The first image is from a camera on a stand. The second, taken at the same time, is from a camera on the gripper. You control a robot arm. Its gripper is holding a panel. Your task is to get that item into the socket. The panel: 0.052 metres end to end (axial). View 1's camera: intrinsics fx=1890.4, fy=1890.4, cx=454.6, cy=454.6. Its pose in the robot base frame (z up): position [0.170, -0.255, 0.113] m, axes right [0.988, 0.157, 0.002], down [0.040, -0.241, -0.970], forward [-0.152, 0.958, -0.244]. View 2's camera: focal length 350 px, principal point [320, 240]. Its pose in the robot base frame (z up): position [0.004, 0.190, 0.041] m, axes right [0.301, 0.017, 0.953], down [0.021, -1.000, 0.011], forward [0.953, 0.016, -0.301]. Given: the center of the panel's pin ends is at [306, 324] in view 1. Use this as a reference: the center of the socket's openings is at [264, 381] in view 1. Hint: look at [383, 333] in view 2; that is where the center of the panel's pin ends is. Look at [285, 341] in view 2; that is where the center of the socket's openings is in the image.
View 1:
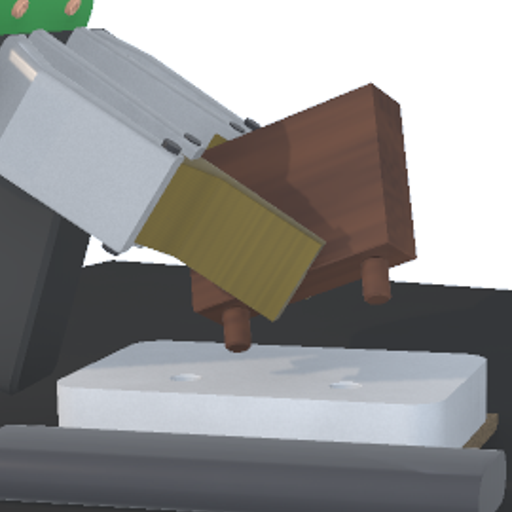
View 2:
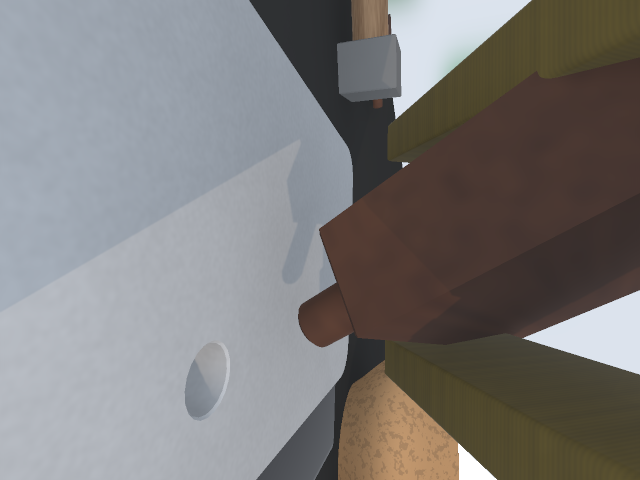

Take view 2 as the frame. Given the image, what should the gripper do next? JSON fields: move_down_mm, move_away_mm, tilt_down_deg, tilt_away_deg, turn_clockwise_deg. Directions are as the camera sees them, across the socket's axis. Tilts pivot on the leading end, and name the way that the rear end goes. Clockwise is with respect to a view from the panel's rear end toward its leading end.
{"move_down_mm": 2.8, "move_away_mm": -10.2, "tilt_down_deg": 27, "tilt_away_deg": 21, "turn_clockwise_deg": -16}
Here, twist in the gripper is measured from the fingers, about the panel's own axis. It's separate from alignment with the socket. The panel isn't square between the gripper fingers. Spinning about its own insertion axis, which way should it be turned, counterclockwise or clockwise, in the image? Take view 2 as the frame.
counterclockwise
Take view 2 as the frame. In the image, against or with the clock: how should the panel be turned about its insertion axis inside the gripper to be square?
against the clock
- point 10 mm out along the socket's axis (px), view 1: [263, 340]
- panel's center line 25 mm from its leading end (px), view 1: [298, 229]
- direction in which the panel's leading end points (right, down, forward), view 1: [0.11, 0.94, -0.33]
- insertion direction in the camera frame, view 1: [0.00, 0.97, 0.24]
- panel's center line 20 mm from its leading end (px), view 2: [491, 279]
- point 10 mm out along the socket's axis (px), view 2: [346, 348]
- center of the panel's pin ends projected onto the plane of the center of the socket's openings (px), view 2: [307, 326]
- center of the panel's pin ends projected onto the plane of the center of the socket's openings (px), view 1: [307, 383]
